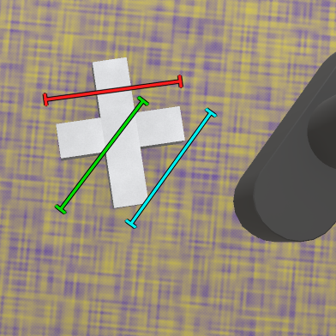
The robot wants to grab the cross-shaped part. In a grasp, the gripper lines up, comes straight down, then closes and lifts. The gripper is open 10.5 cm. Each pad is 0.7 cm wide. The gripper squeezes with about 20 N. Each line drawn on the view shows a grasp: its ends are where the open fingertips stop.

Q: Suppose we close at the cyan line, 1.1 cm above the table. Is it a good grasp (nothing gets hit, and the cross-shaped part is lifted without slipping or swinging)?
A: No
